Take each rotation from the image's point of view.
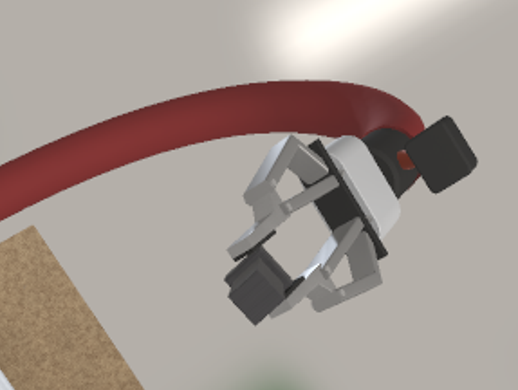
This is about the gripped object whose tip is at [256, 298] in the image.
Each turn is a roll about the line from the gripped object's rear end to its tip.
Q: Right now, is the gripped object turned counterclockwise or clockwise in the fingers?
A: counterclockwise
